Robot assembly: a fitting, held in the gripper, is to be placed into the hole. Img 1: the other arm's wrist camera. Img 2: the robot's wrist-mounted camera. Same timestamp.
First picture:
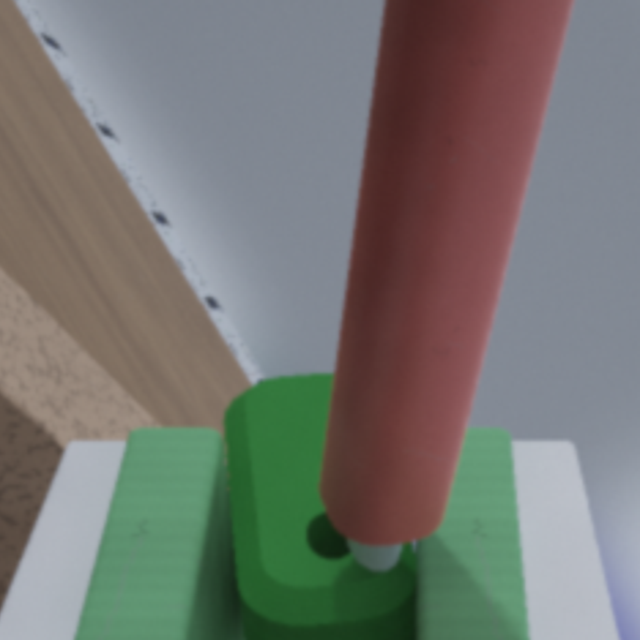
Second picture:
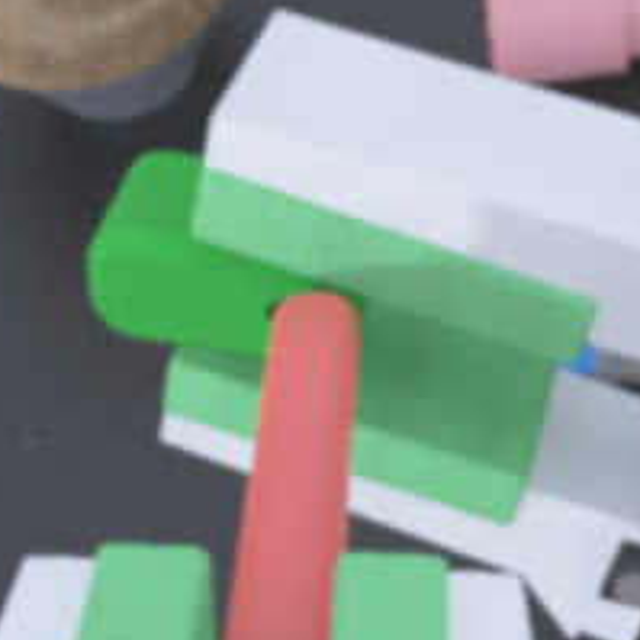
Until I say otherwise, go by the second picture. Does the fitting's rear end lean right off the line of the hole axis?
Yes
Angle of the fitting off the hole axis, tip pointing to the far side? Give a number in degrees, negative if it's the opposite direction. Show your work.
If it were straight, the fitting would be seen about 35° from end-on
It's seen about 27° from end-on
Its rear end leans 35 - 27 = 8° to the near side, so its tip points to the far side
Final answer: +8
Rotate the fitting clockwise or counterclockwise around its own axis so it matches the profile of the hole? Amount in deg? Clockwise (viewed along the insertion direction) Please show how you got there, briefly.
Across its tip, its midline runs from [294, 310] to [342, 305]
Matched to the hole, that would run from [294, 305] to [342, 310]
So it's rolled about 13° counterclockwise
Final answer: 13° clockwise
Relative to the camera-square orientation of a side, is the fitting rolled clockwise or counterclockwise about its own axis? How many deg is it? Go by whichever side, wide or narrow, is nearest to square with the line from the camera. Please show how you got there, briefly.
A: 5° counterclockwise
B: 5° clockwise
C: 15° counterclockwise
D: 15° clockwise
Across its tip, its midline runs from [294, 310] to [342, 305]
Square to the camera, that would run from [294, 304] to [342, 310]
So it's rolled about 15° counterclockwise
Final answer: C
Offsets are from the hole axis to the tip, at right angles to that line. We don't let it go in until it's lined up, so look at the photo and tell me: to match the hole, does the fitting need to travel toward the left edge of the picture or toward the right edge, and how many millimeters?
Toward the left edge, 2.3 mm
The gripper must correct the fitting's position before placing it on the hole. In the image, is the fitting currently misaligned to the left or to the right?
To the right
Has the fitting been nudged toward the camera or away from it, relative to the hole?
Toward it
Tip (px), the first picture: [372, 545]
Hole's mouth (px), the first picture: [331, 535]
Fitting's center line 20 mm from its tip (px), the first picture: [417, 314]
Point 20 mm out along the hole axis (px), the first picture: [319, 284]
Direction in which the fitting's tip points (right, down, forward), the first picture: [-0.14, 0.61, 0.78]
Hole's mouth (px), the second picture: [289, 316]
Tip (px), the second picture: [318, 307]
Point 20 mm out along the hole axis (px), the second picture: [245, 444]
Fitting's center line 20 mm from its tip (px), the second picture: [306, 418]
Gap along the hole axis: 1.5 mm
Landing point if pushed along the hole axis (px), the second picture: [321, 299]
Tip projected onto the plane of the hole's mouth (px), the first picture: [373, 561]
